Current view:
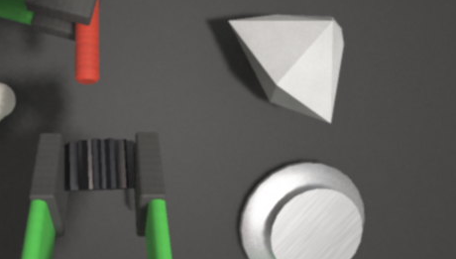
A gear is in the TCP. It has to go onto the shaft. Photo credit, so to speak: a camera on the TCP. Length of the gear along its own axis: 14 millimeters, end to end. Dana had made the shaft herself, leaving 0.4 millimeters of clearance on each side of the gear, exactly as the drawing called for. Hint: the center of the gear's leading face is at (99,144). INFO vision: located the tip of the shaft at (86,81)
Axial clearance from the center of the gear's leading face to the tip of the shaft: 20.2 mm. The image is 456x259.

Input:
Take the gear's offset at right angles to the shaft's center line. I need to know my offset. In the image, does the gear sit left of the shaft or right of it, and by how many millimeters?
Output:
Right of it, 4 mm
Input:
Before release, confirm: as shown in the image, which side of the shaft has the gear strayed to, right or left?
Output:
Right
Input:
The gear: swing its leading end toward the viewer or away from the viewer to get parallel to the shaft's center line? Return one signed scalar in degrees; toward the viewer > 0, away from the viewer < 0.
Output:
1.0
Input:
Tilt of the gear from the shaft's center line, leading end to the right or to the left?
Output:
Left
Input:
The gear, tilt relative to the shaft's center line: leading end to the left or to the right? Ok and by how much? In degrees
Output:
2.0° left
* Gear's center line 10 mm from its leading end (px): (100,177)
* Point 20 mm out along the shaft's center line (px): (86,143)
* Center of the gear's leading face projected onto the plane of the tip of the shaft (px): (99,81)
